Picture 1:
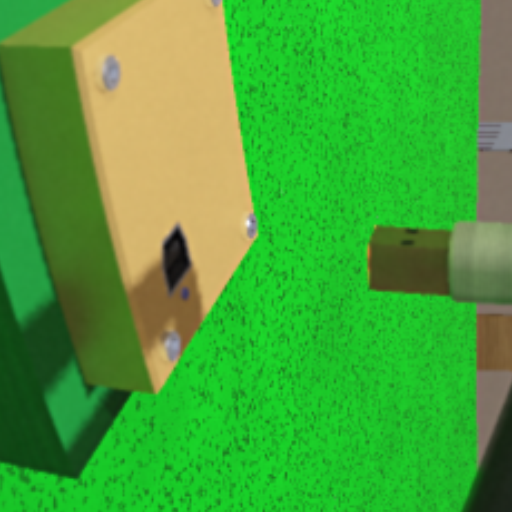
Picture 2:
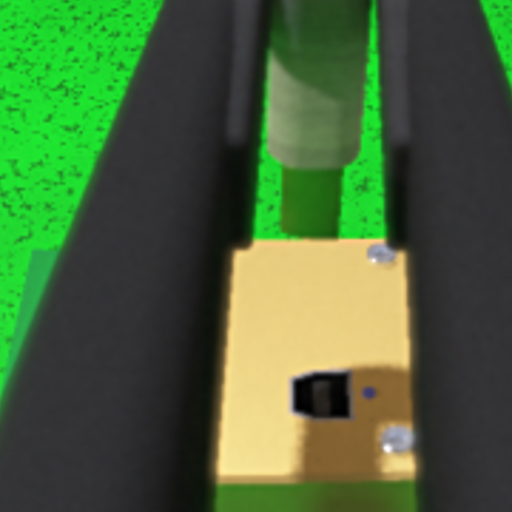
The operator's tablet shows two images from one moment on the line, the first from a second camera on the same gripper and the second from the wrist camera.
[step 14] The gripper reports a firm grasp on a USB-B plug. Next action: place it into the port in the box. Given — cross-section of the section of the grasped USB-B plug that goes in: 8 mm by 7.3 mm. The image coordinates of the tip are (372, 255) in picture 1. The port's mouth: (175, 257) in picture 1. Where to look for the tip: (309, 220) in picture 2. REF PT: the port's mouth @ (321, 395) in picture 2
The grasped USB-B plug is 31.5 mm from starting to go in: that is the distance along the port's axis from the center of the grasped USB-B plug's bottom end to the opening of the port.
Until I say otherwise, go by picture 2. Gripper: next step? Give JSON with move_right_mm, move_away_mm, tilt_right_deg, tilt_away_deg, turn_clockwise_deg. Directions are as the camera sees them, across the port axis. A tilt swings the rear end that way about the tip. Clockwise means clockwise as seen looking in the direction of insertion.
{"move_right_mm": 1.1, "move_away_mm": -2.7, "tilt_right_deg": -3, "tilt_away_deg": -2, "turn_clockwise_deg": -2}
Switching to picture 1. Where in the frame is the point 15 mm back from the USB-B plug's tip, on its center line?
(473, 262)
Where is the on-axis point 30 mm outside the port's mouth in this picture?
(359, 270)
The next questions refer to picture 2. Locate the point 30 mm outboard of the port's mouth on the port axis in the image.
(318, 243)
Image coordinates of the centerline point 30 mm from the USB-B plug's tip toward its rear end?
(320, 16)
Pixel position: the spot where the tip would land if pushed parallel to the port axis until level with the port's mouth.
(313, 380)
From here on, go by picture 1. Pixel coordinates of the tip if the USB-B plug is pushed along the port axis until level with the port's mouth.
(180, 242)
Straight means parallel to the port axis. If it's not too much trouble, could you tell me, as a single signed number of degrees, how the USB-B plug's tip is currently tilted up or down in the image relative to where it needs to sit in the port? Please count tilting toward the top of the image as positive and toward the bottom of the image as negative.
+2°
